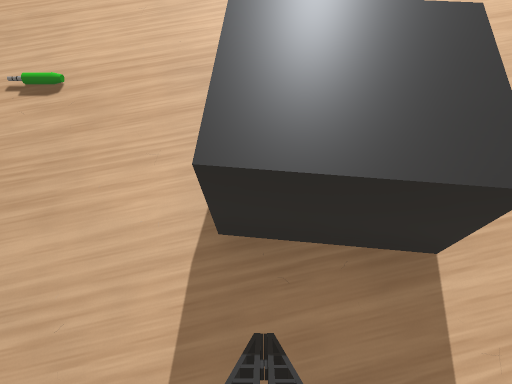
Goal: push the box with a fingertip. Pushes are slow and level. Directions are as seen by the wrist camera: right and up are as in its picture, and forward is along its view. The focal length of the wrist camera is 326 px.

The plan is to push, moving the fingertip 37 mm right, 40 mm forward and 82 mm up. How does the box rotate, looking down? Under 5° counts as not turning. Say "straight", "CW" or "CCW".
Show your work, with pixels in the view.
The push goes from [263, 338] to [323, 172].
In the view, it goes mostly up.
The center of mass is at [338, 129]. Projected to the push's height, it's at [331, 149].
The push's line passes through the center of mass.
Pushing up, through the center of mass, slides it with almost no turn.
Answer: straight
